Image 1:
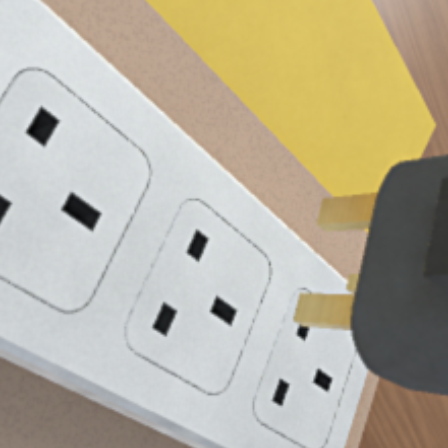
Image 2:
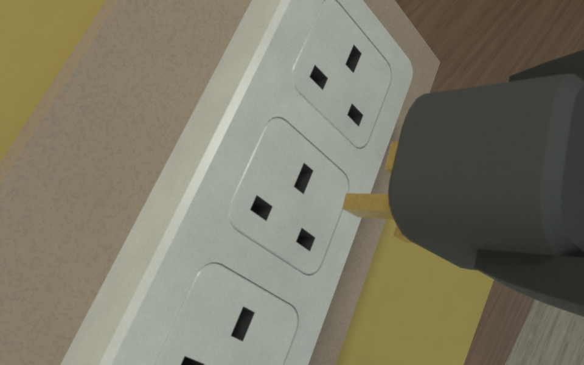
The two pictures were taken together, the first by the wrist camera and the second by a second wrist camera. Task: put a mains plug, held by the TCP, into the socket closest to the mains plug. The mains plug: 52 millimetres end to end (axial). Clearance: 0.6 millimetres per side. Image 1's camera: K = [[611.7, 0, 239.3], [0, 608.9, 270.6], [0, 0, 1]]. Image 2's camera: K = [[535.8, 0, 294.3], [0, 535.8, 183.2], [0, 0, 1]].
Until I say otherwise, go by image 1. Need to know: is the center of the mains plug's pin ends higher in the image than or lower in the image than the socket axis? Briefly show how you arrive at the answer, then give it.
Leading end at [337, 276], socket at [205, 298]
Gap along the axis ≈ 40.5 mm
Pushed straight in, it lands at [218, 275]
Its miss has a component of 23.4 px up in the image
Scale that way ≈ 3.66 px/mm
Offset = 23.4 / 3.66 = 6.4 mm
Answer: Higher
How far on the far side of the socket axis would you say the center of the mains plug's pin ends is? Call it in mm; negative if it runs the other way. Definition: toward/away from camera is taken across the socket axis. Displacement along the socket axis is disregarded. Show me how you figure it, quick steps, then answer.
Image 1: leading end at [337, 276], socket at [205, 298]
Image 2: leading end at [384, 184], socket at [295, 198]
Let g be the gap along the axis, d the offset away from image 1's camera, and s the offset downward in image 1
s ≈ -6.4 mm
In image 1 it looks 29.4 mm out along the axis: 0.65 g + 0.76 d + 0.02 s = 29.4
In image 2 it looks -4.3 mm across the axis (down is positive): -1.0 d + 0.01 s = -4.3
Solving: g = 40.5 mm, d = 4.2 mm
Answer: 4.2
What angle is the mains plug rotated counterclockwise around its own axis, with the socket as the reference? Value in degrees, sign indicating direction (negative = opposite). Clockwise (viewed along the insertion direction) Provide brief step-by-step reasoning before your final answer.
Across its leading end, its midline runs from [323, 336] to [350, 219]
Matched to the socket, that would run from [317, 332] to [355, 224]
So it's rolled about 9° counterclockwise
Answer: 9
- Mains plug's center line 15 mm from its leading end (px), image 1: [394, 276]
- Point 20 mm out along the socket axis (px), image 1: [258, 301]
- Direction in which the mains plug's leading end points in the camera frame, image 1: [-0.69, 0.00, 0.72]
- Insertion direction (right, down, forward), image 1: [-0.69, 0.00, 0.72]
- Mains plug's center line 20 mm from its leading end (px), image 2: [453, 185]
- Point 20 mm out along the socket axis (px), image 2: [341, 199]
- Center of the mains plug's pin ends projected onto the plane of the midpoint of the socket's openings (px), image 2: [281, 184]
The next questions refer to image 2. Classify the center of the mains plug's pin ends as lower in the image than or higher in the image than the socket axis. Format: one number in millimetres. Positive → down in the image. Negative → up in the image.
-4.4
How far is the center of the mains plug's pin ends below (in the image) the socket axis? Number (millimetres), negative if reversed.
-4.4
